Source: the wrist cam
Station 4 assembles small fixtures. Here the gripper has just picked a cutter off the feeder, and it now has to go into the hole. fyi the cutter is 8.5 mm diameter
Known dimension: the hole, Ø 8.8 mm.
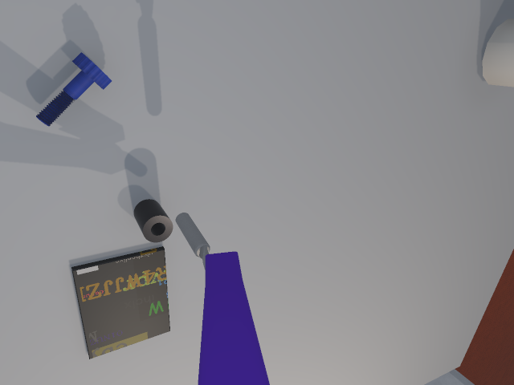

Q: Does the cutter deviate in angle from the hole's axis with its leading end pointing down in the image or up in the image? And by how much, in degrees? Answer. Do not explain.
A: up, 8.3 degrees
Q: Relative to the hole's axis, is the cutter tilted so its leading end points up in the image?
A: yes
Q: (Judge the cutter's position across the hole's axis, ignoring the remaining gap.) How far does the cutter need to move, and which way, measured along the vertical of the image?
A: 11 mm toward the bottom
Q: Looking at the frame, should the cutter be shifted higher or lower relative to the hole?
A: Lower
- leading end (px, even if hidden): (182, 218)
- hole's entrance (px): (158, 229)
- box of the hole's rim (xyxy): [151, 222, 165, 235]
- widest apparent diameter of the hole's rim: 15 px
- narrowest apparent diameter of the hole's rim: 12 px
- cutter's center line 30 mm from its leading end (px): (201, 248)
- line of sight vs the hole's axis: 30.5 degrees
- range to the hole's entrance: 21.8 cm
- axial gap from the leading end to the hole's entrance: 14 mm
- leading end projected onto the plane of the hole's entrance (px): (174, 208)
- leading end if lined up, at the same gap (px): (164, 240)
